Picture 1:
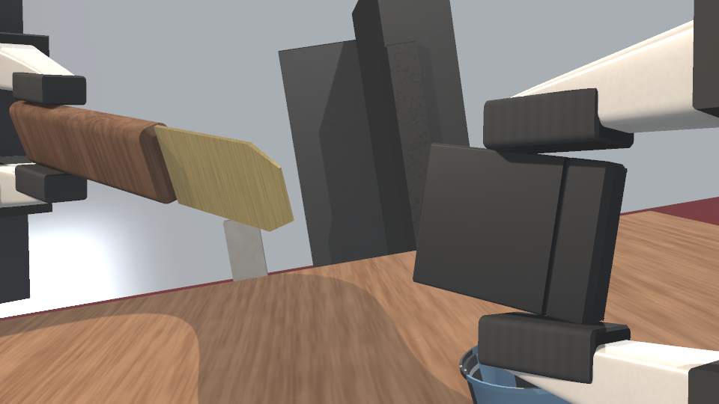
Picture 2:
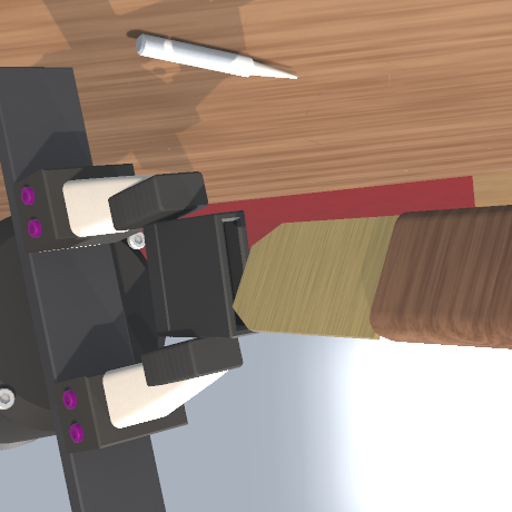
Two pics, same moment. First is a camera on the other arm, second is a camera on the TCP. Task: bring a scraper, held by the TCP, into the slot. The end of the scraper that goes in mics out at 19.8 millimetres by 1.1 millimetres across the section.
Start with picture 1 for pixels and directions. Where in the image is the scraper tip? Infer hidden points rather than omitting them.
(286, 194)
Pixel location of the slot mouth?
(431, 212)
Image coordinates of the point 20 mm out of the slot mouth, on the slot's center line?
(351, 198)
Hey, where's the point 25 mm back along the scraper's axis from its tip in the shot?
(210, 175)
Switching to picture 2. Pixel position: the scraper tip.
(243, 276)
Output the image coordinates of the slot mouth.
(238, 273)
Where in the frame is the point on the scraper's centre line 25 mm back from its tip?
(327, 276)
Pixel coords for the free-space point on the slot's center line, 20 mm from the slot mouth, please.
(291, 270)
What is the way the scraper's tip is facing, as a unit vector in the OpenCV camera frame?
[-0.69, 0.03, 0.72]
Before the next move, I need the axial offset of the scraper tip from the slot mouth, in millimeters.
25
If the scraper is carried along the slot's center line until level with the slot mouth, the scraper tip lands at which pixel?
(177, 280)
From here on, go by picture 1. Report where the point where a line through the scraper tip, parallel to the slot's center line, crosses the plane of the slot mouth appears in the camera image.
(386, 214)
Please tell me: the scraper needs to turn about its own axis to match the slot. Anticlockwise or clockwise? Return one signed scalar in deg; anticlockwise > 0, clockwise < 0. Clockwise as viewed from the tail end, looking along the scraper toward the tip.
28
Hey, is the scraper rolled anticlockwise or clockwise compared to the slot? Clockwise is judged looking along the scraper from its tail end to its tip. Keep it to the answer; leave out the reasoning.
Clockwise
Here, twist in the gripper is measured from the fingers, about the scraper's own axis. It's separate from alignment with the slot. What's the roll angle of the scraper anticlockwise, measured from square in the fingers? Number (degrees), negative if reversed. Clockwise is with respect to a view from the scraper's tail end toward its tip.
-20
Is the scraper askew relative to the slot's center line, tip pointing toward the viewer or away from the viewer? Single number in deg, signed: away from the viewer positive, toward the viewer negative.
-1
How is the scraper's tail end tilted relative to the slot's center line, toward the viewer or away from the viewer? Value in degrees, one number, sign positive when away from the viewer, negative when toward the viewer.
1
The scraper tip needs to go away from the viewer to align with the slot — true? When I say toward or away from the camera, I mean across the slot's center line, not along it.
Yes
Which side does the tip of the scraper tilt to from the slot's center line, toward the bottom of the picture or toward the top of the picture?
Down
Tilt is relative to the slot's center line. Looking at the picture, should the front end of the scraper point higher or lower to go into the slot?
higher
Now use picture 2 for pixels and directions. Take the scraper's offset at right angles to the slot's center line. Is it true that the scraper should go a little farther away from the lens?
Yes
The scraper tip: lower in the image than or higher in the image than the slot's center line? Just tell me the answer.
Lower
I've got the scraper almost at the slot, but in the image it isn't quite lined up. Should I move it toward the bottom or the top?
top
